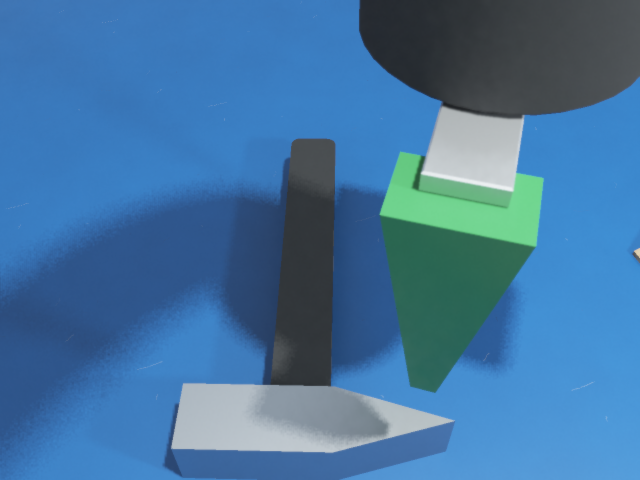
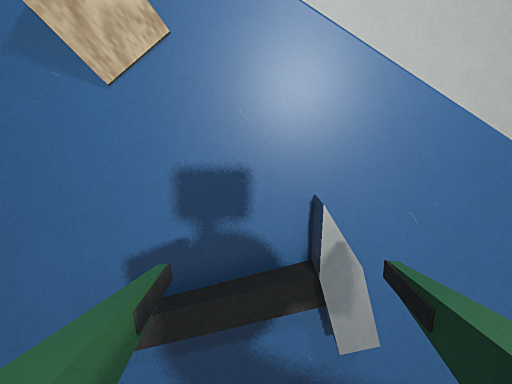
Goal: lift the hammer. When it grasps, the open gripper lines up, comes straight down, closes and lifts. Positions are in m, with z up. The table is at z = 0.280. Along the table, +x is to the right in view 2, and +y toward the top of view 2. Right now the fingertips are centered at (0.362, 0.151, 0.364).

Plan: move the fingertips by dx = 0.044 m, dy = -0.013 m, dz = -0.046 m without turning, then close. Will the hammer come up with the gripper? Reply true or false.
false

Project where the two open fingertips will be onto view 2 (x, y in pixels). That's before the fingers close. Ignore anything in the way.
(263, 252) and (416, 250)

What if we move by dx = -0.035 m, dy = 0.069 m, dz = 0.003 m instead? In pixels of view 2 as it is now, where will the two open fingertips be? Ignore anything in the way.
(71, 119) and (316, 111)
